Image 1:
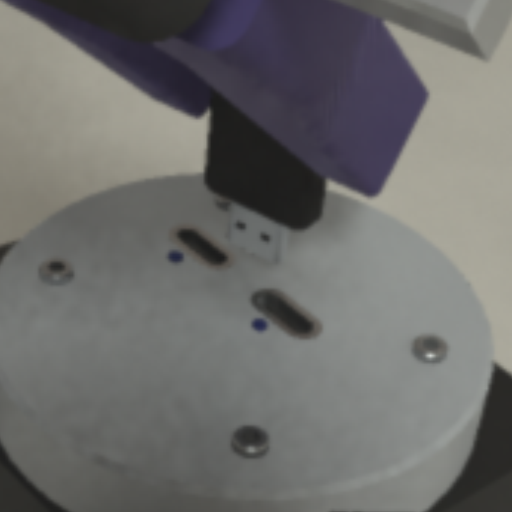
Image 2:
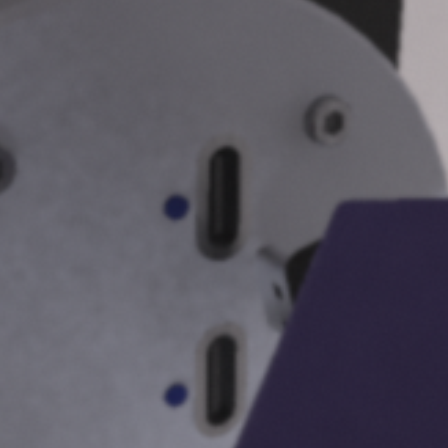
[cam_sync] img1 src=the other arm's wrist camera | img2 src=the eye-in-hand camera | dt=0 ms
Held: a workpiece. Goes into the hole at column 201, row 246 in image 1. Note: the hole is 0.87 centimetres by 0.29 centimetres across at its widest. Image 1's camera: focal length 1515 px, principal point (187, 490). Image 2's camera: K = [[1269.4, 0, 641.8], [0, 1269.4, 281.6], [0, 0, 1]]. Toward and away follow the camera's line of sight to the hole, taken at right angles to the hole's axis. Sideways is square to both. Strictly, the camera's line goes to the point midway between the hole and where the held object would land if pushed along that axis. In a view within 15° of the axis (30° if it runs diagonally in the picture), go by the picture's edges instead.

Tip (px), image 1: (255, 248)
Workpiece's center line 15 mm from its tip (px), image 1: (268, 144)
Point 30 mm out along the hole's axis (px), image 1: (219, 27)
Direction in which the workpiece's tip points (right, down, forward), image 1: [-0.07, 0.69, 0.72]
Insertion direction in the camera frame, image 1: [-0.06, 0.71, 0.70]
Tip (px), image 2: (271, 287)
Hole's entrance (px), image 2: (224, 198)
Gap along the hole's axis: 3 mm
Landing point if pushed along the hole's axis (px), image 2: (250, 274)
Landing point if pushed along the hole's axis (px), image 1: (253, 268)

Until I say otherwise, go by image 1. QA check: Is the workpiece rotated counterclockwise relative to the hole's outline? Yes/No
Yes

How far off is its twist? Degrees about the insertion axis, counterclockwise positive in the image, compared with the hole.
+16

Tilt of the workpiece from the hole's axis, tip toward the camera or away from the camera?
Away

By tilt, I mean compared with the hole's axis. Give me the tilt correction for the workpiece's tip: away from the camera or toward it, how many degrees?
Toward the camera, 2°

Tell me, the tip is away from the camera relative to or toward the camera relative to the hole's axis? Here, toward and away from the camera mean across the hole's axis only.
Toward

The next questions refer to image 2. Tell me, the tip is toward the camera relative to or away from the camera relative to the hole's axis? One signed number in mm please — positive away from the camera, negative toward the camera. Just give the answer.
6

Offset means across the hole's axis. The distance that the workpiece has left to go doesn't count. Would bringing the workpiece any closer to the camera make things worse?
No
